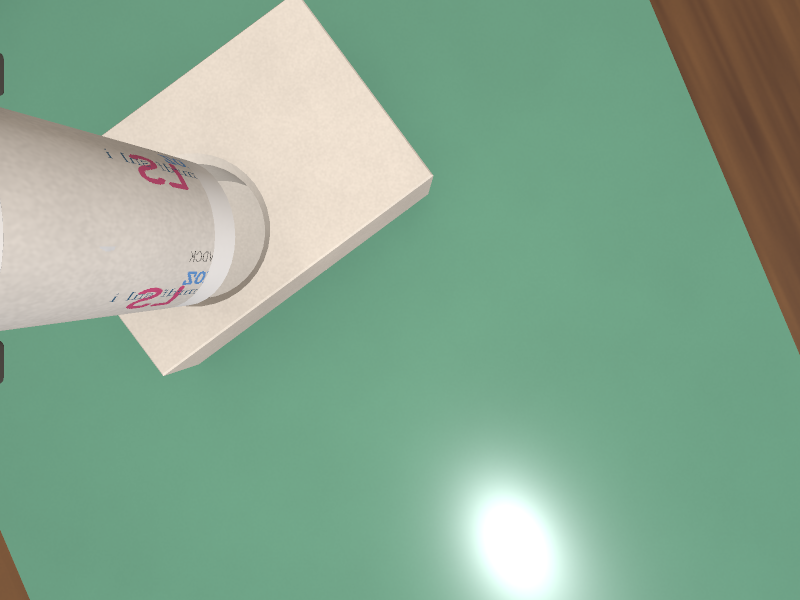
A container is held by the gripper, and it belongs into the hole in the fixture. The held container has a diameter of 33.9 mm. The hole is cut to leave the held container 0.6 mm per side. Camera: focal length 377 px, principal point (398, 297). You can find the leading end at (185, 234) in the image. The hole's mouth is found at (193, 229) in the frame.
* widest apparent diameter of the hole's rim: 138 px
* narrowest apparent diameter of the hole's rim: 136 px
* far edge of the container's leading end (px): (142, 216)
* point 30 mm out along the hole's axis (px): (100, 199)
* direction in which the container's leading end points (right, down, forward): [0.34, -0.10, 0.93]
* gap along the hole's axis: 6 mm
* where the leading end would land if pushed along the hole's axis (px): (197, 238)
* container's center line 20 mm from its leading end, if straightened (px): (125, 216)
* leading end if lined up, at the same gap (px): (180, 225)

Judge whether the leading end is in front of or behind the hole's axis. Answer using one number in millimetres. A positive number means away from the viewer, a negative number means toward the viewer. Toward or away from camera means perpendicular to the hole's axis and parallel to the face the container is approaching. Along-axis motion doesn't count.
-2

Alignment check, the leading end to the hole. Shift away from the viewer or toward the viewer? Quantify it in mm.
away, 2 mm

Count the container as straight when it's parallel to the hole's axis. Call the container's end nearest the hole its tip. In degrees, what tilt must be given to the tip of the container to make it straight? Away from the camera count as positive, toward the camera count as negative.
+18°

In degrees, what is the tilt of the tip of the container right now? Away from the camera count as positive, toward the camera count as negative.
-18°

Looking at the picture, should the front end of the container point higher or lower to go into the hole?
lower
